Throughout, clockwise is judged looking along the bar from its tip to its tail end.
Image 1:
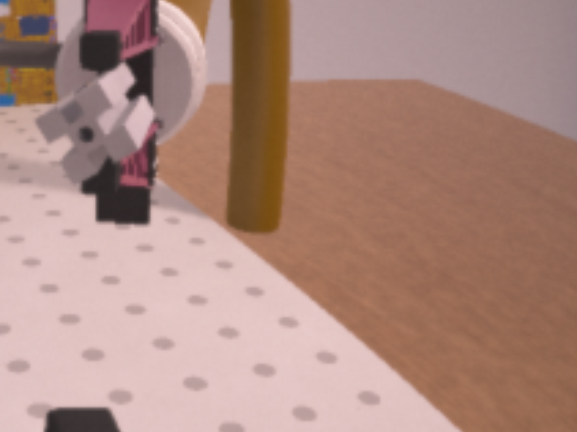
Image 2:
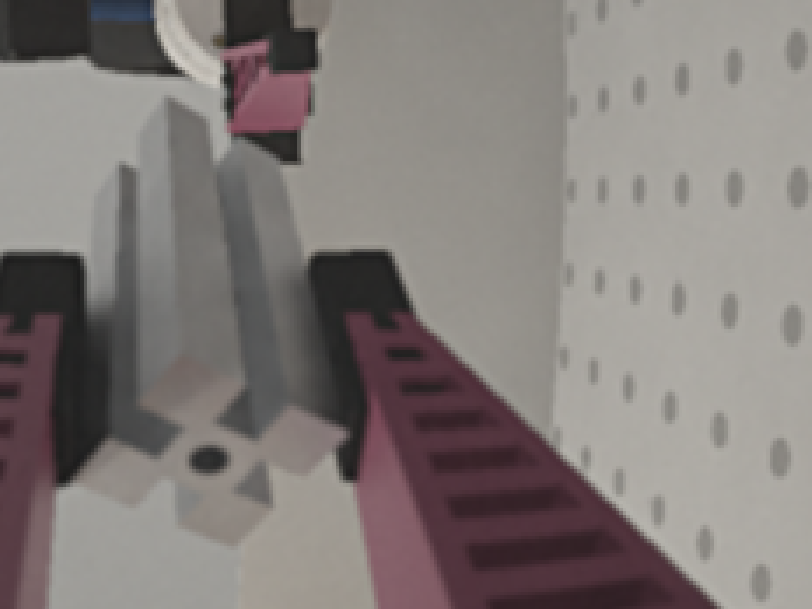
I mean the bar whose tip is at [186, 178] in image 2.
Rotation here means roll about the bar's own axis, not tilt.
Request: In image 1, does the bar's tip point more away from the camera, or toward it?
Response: toward

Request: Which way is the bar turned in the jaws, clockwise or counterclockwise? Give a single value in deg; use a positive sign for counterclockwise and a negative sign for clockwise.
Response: 32

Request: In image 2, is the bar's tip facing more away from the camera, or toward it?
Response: away

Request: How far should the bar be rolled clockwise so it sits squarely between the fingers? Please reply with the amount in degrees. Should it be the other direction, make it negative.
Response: 32
